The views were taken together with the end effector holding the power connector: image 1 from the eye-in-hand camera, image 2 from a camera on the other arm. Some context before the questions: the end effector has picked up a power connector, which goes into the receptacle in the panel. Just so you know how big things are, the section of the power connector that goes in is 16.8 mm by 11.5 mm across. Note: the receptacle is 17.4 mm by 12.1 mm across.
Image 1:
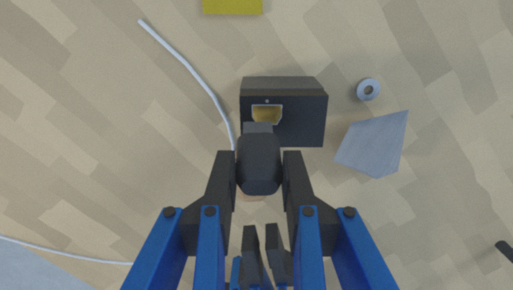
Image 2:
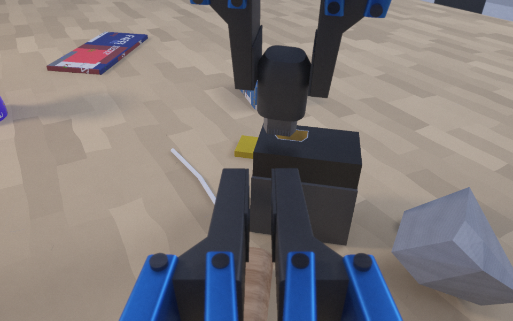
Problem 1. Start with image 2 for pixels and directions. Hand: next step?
Tilt the power connector's back end 17° away from the viewer, pivoting on its tip. Move the power connector 6 mm to the right and 6 mm away from the viewer. Then push it straight in.
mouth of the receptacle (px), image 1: (266, 114)
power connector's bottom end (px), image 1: (257, 129)
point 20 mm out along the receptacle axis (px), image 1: (267, 127)
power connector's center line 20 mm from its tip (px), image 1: (258, 152)
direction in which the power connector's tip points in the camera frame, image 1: [-0.02, -0.68, 0.73]
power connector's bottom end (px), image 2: (279, 127)
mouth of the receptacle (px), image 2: (290, 134)
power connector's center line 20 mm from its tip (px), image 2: (282, 97)
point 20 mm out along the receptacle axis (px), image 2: (294, 100)
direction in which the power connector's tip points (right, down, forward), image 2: [-0.01, 0.66, 0.75]
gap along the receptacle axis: 7 mm
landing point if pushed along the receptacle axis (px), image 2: (279, 139)
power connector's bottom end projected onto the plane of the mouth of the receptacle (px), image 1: (257, 124)
